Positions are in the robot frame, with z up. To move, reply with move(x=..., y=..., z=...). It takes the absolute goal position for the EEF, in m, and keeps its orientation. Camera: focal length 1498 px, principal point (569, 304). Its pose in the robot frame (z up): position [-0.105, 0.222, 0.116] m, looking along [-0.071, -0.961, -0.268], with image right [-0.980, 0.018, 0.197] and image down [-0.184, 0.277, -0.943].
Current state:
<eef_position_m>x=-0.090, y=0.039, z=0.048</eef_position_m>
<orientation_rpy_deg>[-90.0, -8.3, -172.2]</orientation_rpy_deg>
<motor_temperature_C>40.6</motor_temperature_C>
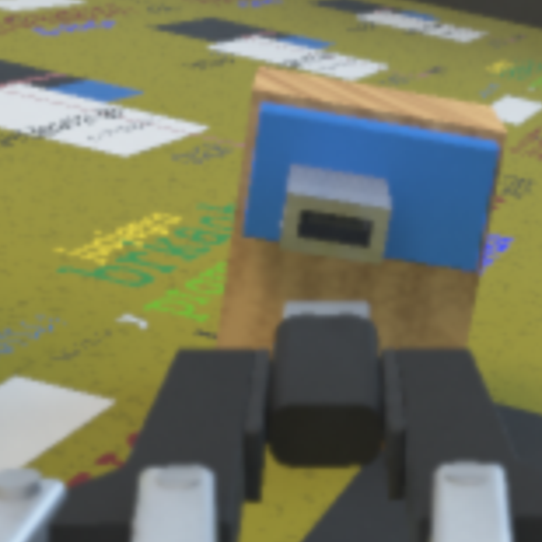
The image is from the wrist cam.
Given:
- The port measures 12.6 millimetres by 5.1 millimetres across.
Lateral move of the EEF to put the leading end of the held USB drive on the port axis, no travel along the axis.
move(x=-0.091, y=0.039, z=0.051)
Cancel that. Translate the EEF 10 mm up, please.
move(x=-0.090, y=0.039, z=0.058)
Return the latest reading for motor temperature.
40.6 C
